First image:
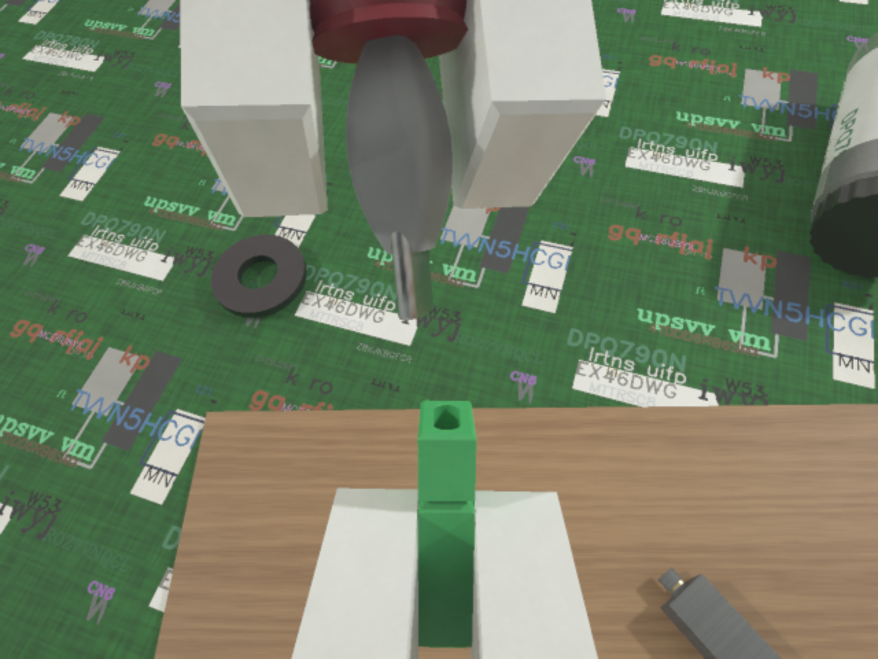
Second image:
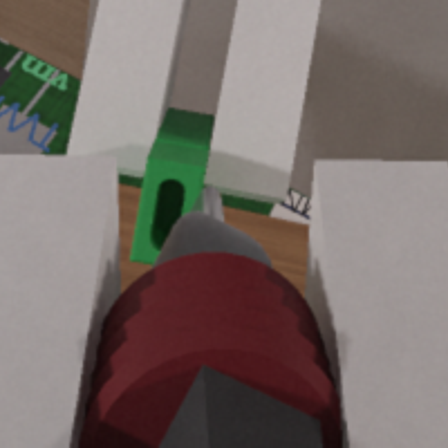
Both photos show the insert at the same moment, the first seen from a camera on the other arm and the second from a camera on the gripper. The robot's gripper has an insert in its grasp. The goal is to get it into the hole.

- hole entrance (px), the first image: [446, 416]
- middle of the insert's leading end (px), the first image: [416, 314]
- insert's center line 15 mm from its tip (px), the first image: [400, 137]
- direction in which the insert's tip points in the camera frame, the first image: [0.09, 0.98, 0.20]
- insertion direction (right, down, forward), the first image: [0.00, 0.97, 0.24]
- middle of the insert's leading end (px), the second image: [197, 219]
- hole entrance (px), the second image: [167, 215]
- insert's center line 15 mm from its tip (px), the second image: [203, 307]
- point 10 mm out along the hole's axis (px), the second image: [156, 255]
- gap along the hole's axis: 11.1 mm
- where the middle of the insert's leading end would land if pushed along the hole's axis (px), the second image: [204, 179]
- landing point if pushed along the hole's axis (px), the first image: [417, 431]

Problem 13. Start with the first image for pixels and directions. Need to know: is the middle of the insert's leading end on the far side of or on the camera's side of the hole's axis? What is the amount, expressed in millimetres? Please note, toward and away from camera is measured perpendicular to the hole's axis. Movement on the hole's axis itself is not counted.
3.8 mm to the camera's side

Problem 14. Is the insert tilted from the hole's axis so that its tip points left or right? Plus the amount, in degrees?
5.2° right

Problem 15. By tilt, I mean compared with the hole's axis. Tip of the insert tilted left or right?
Right

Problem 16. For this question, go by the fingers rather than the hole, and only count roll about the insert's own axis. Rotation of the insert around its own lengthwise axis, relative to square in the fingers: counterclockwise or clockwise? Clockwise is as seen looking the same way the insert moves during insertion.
clockwise

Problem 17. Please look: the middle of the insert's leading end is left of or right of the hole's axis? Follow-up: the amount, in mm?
2.8 mm left

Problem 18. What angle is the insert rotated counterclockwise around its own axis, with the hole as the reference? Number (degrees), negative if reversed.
-18.1

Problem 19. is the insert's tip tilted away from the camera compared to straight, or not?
no

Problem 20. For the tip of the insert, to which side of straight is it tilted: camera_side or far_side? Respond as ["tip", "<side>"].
["tip", "camera_side"]
